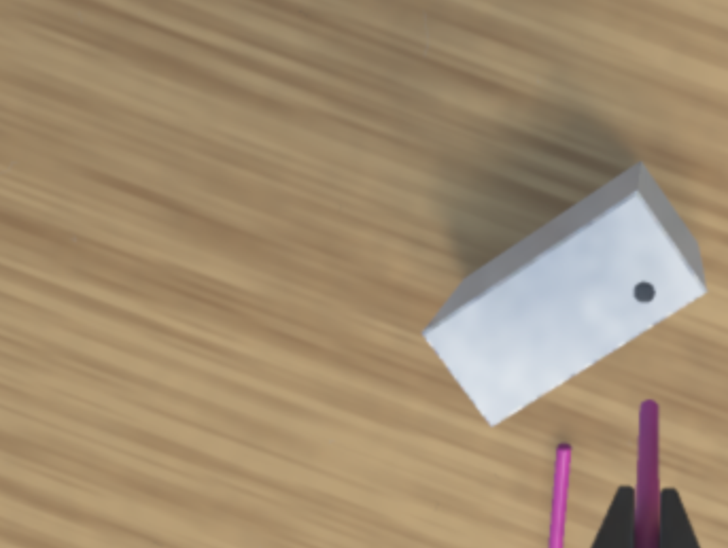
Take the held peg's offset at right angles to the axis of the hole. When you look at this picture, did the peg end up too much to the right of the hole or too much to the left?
right
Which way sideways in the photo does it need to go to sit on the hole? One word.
left
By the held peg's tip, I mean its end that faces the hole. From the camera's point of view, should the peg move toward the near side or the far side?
Toward the near side.
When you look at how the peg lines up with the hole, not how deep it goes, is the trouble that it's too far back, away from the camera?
Yes
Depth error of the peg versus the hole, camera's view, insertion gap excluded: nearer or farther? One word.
farther
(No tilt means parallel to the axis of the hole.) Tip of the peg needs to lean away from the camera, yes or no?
Yes
